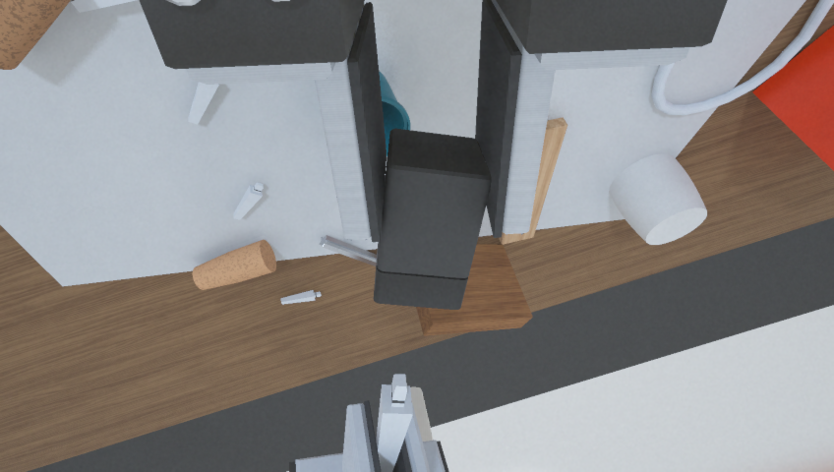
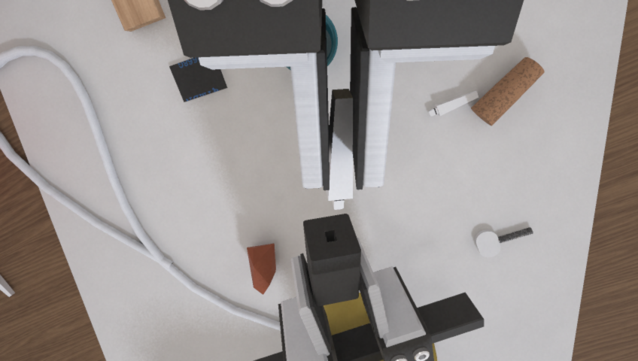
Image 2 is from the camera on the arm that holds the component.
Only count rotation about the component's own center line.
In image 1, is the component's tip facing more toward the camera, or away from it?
toward

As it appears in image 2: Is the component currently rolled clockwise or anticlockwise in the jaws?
anticlockwise
